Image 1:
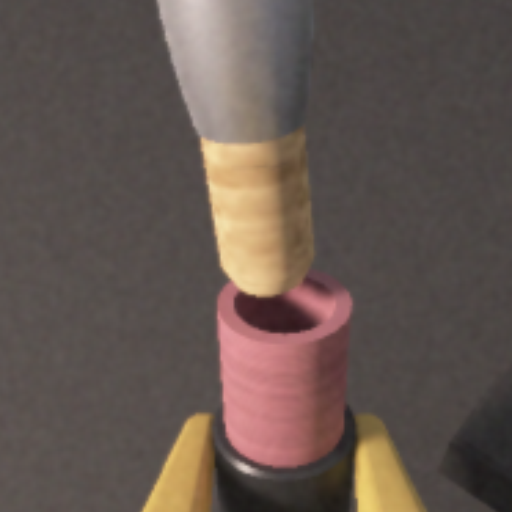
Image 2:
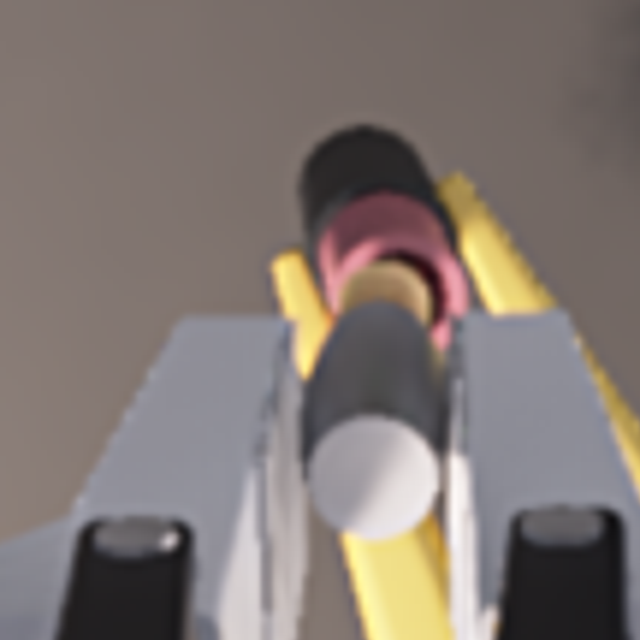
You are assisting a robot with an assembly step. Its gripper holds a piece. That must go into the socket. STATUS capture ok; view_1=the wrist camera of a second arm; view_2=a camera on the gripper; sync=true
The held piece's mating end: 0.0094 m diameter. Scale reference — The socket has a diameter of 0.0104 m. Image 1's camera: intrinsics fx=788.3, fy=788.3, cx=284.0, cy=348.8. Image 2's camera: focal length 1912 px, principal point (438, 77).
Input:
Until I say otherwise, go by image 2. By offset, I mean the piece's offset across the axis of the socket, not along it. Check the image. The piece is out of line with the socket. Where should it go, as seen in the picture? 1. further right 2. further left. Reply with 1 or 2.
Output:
1

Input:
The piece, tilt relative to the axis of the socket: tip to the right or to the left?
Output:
Right

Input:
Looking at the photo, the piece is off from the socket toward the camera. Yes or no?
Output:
Yes

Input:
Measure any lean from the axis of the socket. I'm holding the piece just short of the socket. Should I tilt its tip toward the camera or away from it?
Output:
Toward the camera.

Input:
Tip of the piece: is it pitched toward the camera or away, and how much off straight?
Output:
Away, 2°
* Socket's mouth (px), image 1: (284, 302)
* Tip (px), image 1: (270, 276)
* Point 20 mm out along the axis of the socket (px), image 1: (284, 114)
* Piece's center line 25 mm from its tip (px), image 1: (238, 19)
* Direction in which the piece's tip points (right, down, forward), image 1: [0.09, 0.80, 0.59]
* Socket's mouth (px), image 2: (399, 299)
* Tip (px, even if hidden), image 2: (383, 300)
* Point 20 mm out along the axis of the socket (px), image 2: (419, 363)
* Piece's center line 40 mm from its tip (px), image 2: (373, 445)
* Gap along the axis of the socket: 2.3 mm
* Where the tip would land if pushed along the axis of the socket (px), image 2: (381, 294)
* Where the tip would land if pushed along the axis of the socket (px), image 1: (270, 295)
